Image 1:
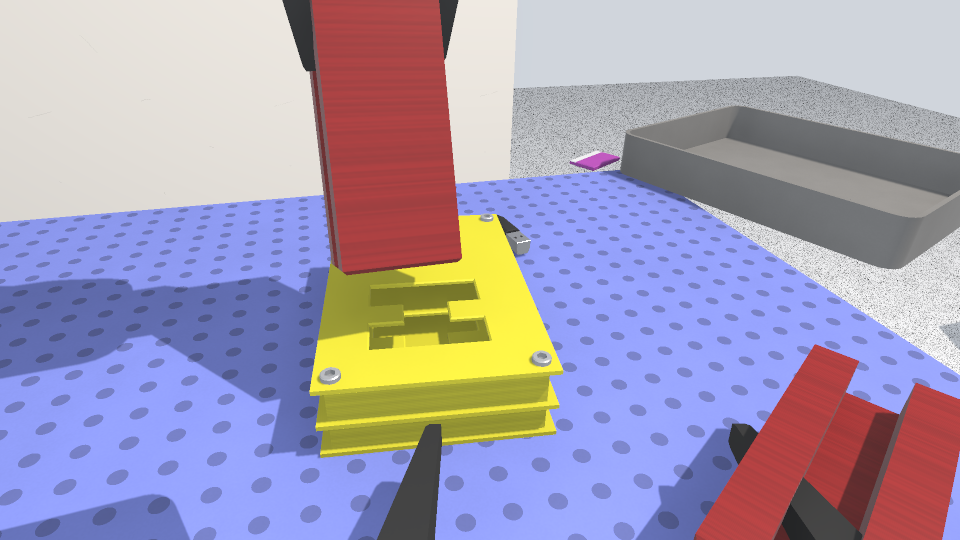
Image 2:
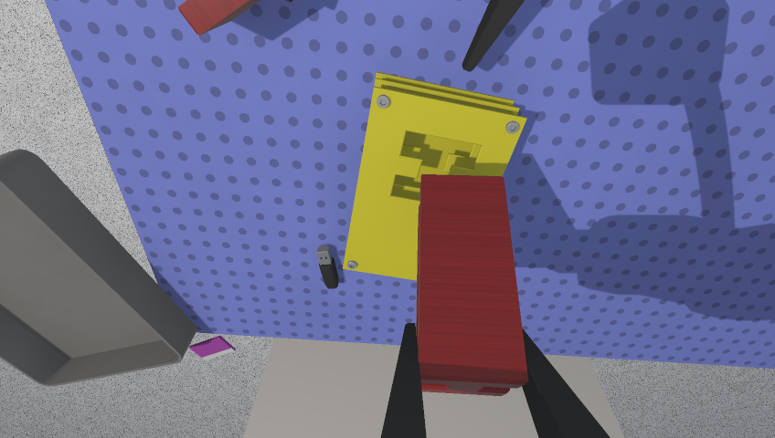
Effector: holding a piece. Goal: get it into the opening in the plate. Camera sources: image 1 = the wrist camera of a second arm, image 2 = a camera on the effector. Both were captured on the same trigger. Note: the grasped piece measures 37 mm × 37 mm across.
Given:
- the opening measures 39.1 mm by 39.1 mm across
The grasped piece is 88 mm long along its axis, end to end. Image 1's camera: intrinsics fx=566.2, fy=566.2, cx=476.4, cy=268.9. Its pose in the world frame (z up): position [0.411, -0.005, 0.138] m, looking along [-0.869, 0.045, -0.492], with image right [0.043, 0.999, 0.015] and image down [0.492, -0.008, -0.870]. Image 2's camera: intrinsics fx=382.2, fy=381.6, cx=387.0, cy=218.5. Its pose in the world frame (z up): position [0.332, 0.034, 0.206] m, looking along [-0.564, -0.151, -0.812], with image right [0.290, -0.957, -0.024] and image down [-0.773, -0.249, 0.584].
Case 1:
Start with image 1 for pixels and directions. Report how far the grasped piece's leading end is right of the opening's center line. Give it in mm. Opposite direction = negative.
-10

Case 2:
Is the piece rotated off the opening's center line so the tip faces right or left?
Right

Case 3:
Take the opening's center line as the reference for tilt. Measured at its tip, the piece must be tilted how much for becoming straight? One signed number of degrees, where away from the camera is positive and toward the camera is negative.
+24°

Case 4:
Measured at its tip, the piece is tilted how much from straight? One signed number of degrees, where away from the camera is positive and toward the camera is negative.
-24°

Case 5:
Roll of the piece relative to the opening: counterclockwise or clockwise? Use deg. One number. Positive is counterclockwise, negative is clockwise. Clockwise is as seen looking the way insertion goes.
12

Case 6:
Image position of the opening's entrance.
[426, 310]

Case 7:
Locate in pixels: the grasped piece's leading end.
[393, 264]

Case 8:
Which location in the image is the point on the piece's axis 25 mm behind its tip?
[385, 189]

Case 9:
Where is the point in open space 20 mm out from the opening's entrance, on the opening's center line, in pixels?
[424, 260]

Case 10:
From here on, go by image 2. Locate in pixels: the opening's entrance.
[434, 172]

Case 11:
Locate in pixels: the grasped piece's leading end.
[457, 196]

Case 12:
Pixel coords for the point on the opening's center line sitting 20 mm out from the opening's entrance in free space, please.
[437, 192]

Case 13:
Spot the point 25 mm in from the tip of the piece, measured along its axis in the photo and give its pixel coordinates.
[458, 241]

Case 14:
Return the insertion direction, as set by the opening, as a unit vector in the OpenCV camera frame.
[0.02, -0.58, 0.81]

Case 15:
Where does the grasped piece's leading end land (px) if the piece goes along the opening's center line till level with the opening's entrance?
[452, 177]

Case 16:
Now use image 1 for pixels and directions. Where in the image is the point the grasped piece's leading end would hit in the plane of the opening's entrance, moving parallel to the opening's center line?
[396, 311]

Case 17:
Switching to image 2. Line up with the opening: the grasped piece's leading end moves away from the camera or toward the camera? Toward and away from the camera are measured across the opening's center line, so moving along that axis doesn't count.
Toward

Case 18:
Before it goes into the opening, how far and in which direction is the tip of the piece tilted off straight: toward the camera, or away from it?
23° toward the camera

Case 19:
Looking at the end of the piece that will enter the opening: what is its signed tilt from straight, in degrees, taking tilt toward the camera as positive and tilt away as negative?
23°
